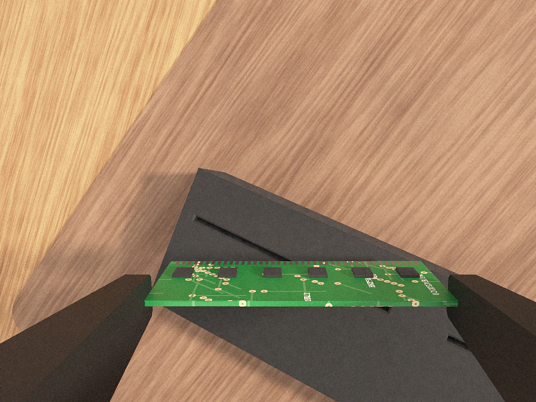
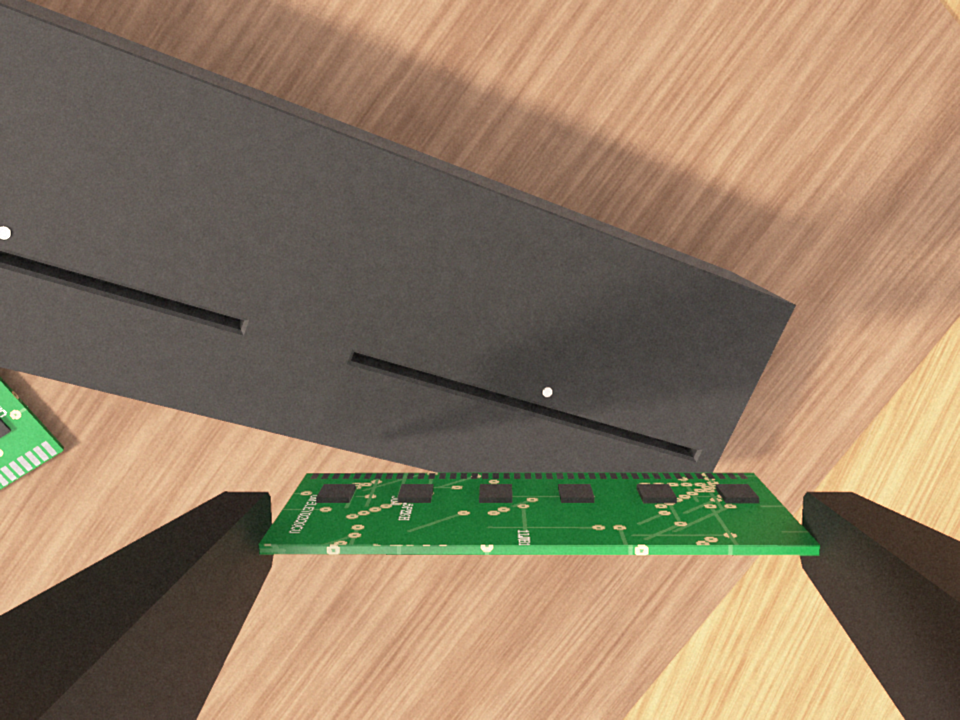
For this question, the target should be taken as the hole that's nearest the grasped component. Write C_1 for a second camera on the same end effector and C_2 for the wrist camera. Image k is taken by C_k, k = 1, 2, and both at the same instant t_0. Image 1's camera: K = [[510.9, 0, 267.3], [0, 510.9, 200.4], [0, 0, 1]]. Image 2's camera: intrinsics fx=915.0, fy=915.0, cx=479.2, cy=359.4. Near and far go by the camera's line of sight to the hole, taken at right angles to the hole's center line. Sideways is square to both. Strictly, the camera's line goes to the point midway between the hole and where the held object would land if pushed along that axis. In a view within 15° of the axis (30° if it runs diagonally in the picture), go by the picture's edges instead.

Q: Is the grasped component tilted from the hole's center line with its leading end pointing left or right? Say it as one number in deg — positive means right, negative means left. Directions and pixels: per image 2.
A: 7
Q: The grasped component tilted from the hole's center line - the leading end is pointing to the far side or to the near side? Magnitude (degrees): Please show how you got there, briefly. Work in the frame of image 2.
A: Leading end at [529, 476]
30 mm back along its center line: [536, 534]
If it were straight, that would be at [589, 564]
The difference has a component of 47.8 px to the near side
At about 5.0 px/mm, that's 47.8 / 5.0 = 9.6 mm
Its rear end leans asin(9.6 / 30) = 19° that way, so its leading end points to the far side
Answer: Far side, 19 deg
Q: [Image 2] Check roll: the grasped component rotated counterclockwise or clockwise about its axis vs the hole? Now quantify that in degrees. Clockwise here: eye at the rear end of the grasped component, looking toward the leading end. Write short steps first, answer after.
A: Across its leading end, its midline runs from [317, 476] to [742, 476]
Matched to the hole, that would run from [329, 400] to [724, 550]
So it's rolled about 22° counterclockwise
Answer: Counterclockwise, 22 deg
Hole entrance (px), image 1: [285, 261]
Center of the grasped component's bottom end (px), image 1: [295, 263]
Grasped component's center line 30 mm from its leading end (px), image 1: [299, 295]
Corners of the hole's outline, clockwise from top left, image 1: [198, 217], [385, 305], [383, 310], [196, 221]
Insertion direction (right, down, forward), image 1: [0.30, 0.01, 0.95]
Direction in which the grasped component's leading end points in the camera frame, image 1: [0.02, -0.18, 0.98]
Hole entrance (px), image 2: [539, 410]
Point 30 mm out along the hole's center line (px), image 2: [592, 475]
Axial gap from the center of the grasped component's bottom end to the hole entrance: 23.6 mm
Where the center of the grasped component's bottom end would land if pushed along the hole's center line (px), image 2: [493, 424]
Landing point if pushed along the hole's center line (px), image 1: [311, 256]
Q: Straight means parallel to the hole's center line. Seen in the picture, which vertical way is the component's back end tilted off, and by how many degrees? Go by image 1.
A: Down, 17°
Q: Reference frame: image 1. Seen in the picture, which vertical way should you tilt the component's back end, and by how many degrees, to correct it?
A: Up, 17°
